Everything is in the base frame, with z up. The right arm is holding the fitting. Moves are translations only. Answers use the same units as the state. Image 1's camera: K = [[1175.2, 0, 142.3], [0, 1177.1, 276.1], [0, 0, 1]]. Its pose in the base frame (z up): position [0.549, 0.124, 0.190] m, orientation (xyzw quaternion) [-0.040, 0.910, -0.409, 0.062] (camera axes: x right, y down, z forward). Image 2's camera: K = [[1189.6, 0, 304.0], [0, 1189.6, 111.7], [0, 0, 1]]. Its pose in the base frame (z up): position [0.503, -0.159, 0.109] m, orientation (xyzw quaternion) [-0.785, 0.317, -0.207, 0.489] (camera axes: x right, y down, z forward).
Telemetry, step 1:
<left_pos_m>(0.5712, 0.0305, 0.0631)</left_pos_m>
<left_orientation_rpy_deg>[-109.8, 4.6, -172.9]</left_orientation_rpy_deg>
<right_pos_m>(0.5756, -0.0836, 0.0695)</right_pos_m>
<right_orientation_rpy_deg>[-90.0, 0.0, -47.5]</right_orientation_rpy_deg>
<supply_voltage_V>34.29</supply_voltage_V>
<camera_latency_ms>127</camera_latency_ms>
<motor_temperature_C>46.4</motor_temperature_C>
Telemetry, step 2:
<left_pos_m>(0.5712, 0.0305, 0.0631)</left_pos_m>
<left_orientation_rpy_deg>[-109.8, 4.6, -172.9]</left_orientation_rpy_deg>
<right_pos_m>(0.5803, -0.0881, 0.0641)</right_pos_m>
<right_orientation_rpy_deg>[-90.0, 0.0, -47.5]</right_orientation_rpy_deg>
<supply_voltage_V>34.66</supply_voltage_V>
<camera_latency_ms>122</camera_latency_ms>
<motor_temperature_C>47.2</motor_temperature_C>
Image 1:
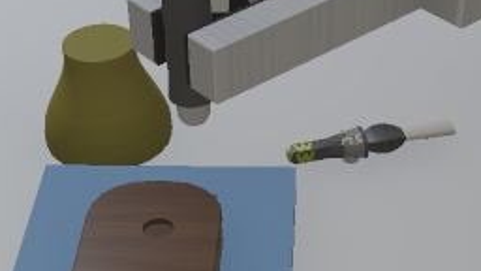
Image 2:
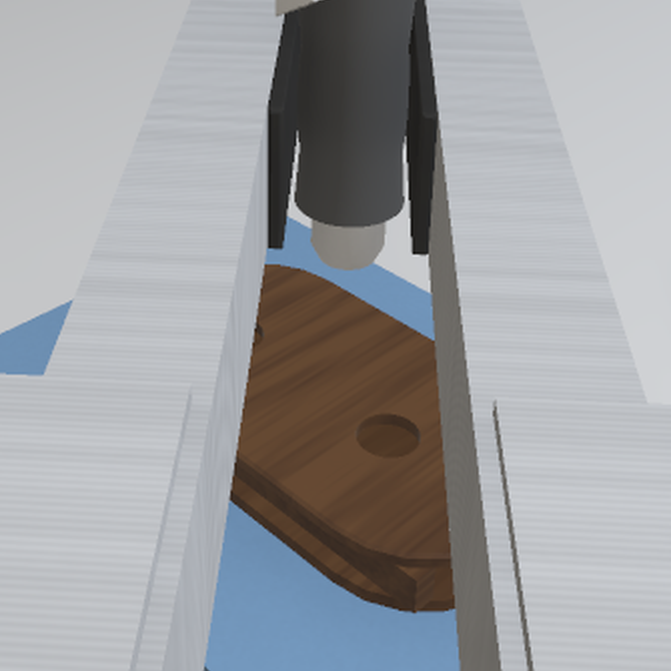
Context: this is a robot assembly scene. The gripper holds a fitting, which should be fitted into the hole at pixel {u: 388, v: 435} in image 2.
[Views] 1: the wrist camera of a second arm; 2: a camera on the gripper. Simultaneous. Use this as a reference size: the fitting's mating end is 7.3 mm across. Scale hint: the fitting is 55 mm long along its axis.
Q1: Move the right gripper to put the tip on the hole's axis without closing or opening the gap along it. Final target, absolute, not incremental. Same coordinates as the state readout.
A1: (0.5902, -0.0865, 0.0641)
